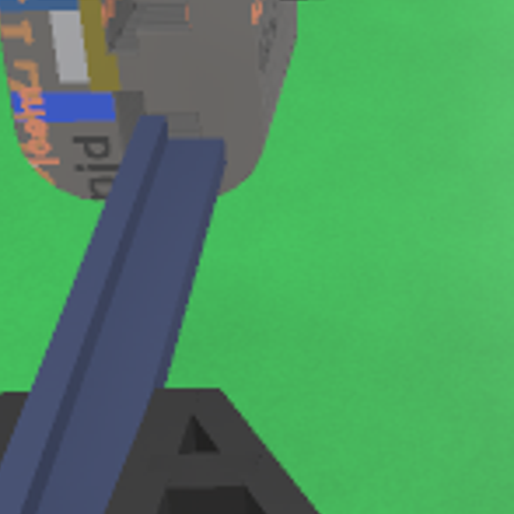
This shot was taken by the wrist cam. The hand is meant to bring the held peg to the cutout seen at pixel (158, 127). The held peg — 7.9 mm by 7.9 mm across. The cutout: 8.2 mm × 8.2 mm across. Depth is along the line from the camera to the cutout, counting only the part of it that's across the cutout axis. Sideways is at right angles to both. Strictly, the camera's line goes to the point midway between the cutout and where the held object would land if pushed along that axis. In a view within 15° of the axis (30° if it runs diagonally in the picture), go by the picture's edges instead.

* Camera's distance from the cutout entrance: 16.4 cm
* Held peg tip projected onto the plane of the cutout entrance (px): (199, 114)
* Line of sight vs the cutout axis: 30.7 degrees
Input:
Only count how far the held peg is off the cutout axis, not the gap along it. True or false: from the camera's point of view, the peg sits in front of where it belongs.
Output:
True
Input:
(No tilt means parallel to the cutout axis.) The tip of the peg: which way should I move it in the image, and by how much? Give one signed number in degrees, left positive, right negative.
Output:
-1.7°
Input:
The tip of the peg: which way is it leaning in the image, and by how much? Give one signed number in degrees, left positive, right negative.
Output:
1.7°
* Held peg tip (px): (184, 151)
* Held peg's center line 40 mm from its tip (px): (98, 412)
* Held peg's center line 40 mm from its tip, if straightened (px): (81, 412)
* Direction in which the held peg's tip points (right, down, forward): [-0.02, -0.42, 0.91]
